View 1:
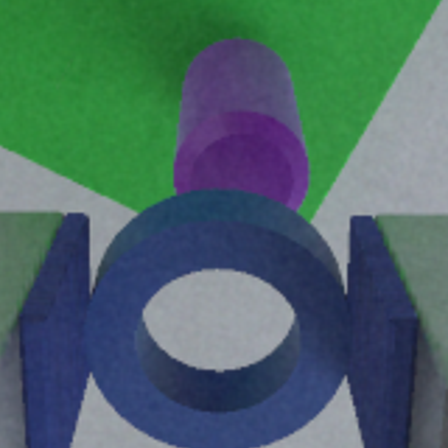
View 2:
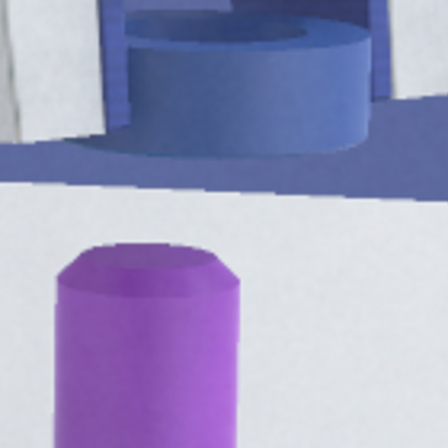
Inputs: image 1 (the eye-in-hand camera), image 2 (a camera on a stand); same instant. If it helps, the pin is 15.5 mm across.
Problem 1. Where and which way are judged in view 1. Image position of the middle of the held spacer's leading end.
(218, 304)
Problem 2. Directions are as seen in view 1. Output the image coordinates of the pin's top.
(241, 182)
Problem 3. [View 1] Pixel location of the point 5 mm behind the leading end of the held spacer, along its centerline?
(218, 327)
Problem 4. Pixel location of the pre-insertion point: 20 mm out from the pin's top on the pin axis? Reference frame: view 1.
(245, 259)
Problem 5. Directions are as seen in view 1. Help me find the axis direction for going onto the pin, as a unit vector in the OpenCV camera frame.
[0.01, -0.34, 0.94]
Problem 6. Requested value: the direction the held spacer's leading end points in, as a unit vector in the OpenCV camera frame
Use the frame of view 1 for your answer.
[0.01, -0.34, 0.94]
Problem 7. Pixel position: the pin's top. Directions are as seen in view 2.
(148, 255)
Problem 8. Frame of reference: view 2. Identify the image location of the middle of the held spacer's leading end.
(204, 133)
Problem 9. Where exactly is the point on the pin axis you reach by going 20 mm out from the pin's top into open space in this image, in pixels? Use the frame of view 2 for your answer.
(153, 17)
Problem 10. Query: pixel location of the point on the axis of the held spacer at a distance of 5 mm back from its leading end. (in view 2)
(205, 71)
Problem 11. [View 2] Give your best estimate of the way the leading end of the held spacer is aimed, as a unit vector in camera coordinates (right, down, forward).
[-0.02, 0.98, 0.20]
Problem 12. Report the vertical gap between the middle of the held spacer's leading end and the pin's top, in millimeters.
11.8
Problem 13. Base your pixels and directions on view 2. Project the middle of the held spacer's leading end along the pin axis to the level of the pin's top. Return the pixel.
(200, 276)
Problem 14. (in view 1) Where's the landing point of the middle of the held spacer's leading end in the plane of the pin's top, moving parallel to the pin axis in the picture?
(219, 256)
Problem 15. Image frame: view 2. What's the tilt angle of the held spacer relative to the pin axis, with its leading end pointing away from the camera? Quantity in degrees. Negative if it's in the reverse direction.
0
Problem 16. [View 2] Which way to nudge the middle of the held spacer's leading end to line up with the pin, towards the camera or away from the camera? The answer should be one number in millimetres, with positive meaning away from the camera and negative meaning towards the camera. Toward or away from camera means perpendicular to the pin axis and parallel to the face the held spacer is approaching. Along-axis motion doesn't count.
8.4
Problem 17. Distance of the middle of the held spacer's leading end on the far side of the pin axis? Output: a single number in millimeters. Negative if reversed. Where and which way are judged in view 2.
-8.4
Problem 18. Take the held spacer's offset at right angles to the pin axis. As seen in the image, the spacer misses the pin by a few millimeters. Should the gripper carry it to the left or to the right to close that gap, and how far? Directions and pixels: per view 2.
To the left, 4.3 mm
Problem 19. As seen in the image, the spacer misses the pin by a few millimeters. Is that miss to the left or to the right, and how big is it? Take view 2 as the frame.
To the right, 4.3 mm
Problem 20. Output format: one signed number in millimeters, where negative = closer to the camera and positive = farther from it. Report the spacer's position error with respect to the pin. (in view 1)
9.0
